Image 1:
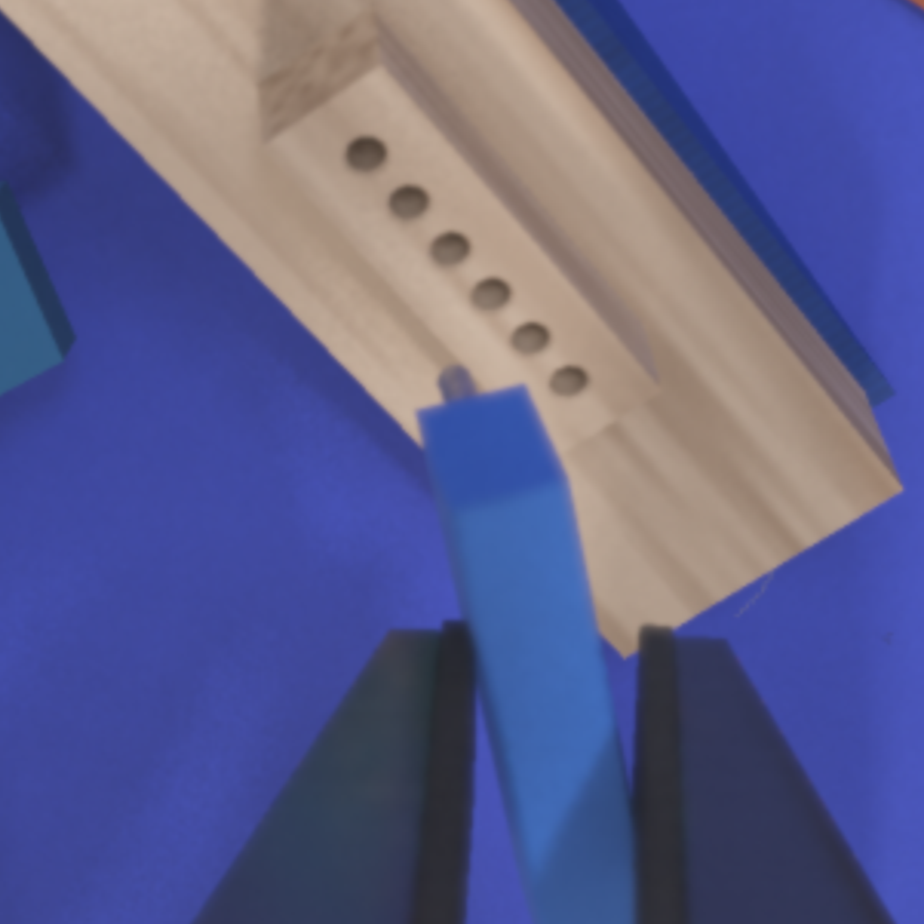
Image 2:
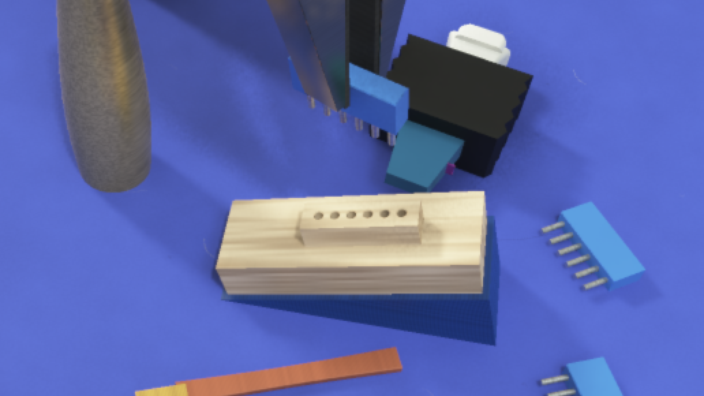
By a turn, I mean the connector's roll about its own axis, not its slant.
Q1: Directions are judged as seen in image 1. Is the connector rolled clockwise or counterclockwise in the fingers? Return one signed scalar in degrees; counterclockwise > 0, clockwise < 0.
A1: 11.6
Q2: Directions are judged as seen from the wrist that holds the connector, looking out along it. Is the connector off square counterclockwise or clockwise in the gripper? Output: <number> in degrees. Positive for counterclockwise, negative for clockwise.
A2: 11.6
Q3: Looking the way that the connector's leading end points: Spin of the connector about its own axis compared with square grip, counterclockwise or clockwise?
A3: Counterclockwise
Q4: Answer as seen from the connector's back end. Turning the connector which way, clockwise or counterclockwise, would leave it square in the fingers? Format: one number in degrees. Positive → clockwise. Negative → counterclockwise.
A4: 11.6
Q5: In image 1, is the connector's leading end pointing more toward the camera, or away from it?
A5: Away
